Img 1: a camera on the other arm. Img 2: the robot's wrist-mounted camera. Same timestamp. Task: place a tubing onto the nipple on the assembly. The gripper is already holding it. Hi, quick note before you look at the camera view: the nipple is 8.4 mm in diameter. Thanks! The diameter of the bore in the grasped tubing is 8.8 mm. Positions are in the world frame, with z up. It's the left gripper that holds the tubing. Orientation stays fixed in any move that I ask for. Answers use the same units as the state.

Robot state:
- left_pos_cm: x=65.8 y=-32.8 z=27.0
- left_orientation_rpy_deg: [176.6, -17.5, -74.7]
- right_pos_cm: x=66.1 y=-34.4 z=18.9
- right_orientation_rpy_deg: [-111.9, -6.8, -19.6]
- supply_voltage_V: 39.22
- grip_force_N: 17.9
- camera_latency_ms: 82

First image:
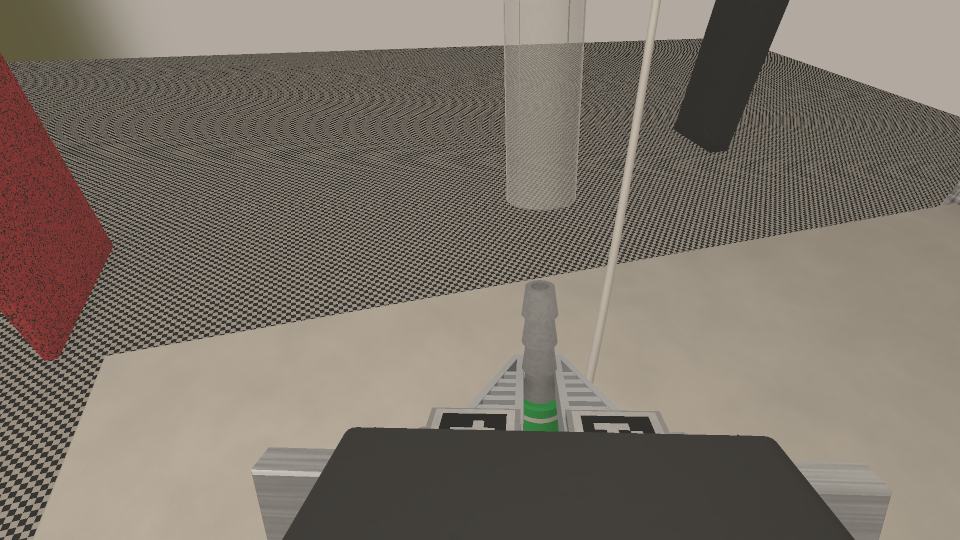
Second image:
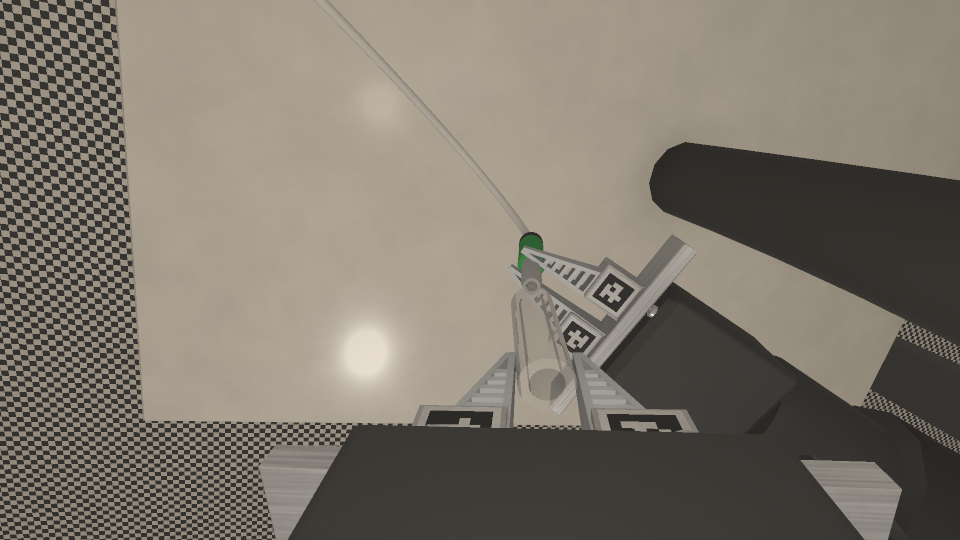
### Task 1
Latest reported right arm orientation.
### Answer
[-111.9, -6.8, -19.6]

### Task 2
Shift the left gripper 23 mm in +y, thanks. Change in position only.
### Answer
x=0.0 y=2.3 z=0.0
